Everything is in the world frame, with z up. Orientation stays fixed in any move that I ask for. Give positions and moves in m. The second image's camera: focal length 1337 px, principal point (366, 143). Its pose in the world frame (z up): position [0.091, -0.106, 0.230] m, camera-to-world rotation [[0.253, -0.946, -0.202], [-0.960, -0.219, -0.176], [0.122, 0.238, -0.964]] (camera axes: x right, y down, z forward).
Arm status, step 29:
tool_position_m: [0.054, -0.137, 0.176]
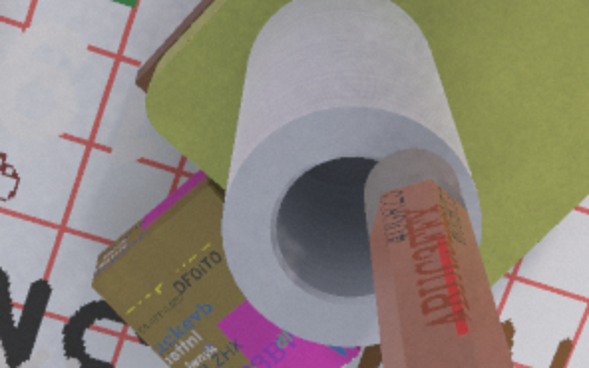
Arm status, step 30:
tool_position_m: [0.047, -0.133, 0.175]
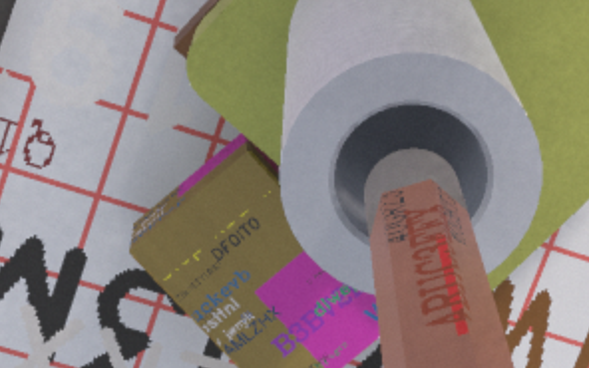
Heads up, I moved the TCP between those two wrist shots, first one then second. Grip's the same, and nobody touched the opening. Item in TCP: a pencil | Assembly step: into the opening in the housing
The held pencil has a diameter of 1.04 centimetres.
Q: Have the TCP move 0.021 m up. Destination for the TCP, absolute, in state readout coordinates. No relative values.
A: [0.047, -0.133, 0.196]
